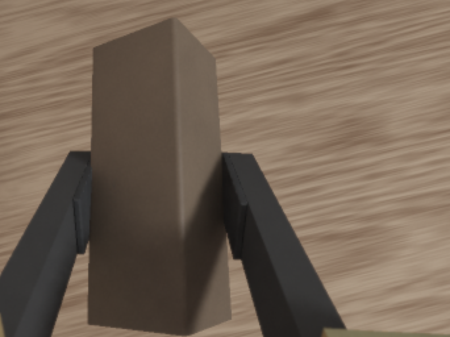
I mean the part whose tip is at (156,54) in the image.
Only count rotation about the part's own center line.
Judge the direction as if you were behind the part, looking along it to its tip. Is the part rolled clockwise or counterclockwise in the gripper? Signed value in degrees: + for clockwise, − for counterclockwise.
-30
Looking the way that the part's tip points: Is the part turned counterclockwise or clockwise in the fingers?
Counterclockwise
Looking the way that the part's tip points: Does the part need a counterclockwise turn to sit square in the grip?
No
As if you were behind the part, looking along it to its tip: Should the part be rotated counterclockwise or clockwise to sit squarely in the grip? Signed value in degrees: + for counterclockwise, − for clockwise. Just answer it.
-30
